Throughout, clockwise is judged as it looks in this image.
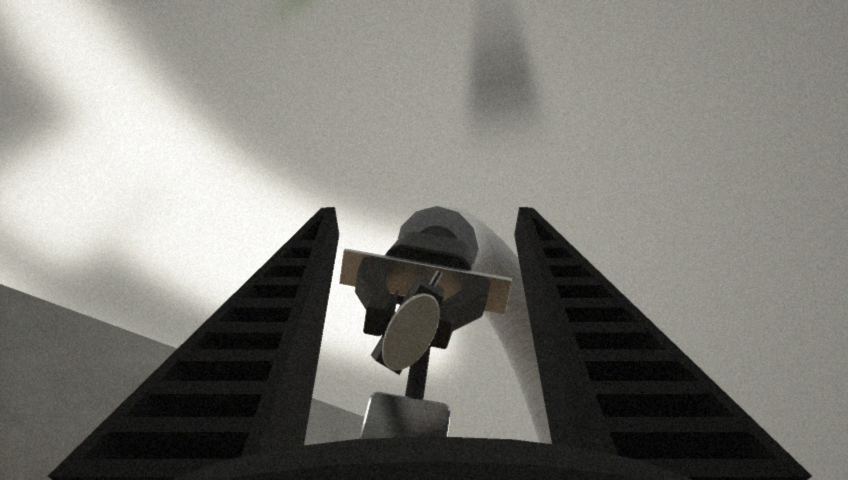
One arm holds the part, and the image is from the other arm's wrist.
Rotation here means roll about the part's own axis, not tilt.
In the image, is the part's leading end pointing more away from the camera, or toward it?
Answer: toward

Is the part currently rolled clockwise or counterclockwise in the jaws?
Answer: clockwise
